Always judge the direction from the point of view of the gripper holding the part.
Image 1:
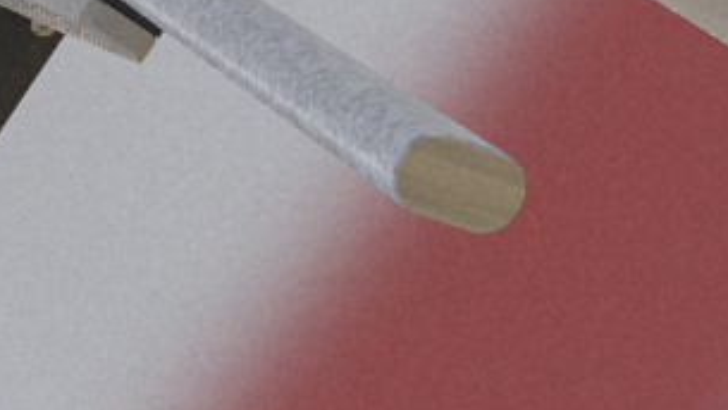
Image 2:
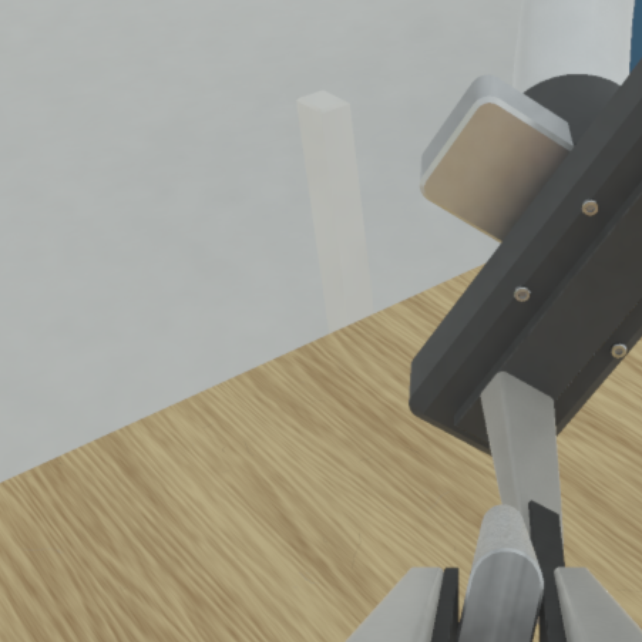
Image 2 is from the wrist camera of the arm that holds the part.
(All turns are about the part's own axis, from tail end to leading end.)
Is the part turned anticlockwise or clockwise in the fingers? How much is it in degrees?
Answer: 12.6° clockwise

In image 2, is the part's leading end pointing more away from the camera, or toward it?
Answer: away

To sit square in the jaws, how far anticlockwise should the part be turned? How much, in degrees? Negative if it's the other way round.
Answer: 12.6
